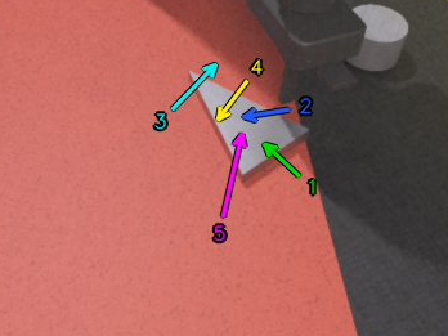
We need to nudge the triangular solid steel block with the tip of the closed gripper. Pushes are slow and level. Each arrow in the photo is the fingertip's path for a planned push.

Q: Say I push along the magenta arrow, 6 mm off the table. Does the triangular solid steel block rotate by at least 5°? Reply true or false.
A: true
